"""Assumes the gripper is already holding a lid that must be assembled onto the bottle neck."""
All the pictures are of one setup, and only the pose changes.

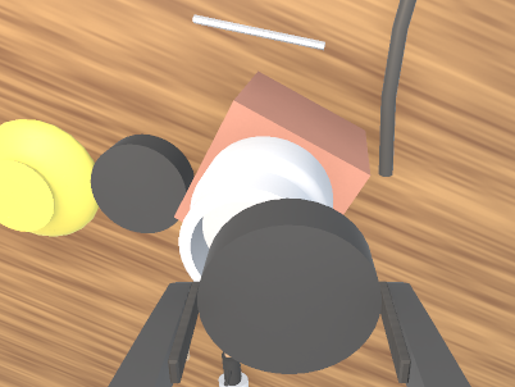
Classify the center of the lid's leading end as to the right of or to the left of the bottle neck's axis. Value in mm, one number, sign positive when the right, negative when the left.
13
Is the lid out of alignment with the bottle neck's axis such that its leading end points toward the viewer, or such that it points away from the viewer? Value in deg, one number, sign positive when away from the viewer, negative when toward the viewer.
2
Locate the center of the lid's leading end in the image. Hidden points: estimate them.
[289, 271]

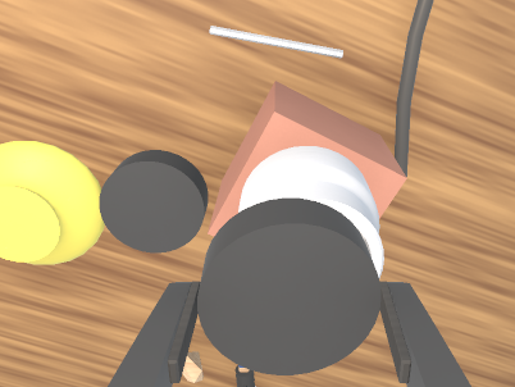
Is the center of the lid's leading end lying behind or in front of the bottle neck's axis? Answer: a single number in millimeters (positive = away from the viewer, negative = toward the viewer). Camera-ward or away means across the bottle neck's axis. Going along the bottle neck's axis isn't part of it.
-3
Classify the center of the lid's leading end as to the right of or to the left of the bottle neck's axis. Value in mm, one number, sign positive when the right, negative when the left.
-8
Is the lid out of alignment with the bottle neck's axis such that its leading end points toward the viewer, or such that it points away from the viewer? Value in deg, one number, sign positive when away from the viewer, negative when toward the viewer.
1
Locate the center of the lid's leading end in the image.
[287, 271]

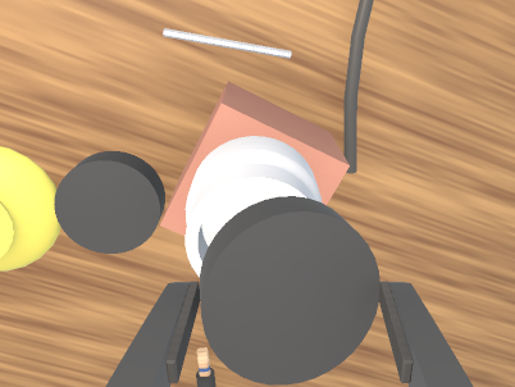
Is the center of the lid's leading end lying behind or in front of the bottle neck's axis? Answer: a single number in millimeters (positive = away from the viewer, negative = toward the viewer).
3
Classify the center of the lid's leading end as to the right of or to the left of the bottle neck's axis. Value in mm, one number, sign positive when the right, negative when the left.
8
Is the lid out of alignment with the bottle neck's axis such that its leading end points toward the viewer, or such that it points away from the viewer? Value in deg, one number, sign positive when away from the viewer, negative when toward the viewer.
7
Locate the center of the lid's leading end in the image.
[283, 276]
